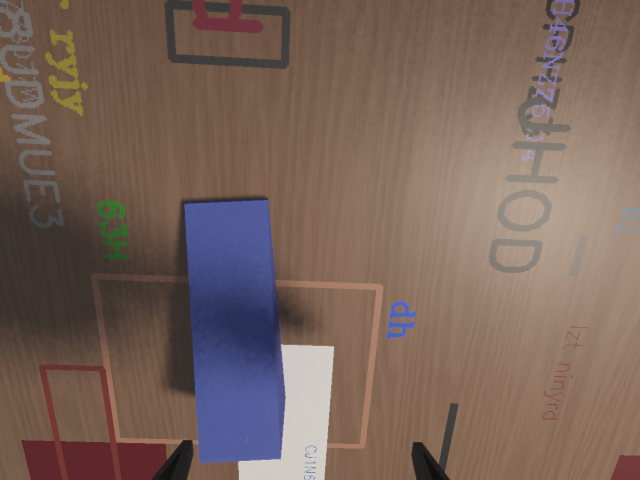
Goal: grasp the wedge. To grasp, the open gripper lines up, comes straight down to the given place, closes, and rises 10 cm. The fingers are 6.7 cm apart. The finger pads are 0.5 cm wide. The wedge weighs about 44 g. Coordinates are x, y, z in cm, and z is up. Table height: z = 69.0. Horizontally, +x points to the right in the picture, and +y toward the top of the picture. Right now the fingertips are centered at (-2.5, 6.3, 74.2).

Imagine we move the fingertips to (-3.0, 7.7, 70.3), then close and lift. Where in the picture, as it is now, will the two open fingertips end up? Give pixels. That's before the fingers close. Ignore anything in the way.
(201, 337) and (379, 339)

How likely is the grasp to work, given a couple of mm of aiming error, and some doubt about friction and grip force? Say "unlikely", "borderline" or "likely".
borderline

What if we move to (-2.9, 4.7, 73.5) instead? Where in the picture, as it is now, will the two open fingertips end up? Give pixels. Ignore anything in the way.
(188, 466) and (389, 468)

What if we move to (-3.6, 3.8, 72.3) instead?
(180, 459) and (363, 461)
